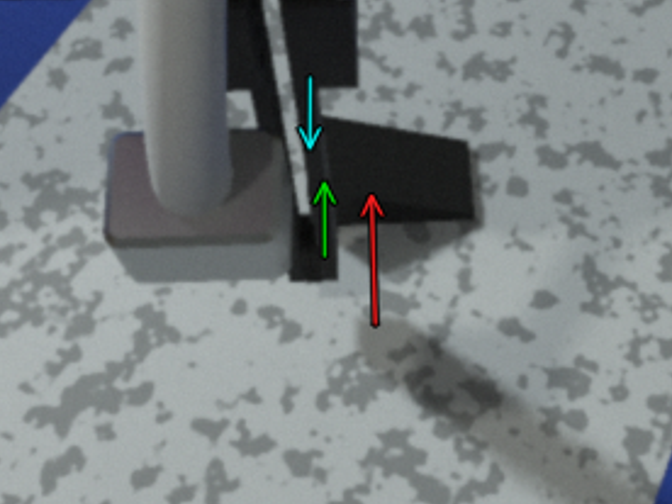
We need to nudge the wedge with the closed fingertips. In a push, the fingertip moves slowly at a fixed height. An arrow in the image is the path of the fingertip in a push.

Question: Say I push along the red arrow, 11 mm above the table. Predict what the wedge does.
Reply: It slides along with almost no turn.
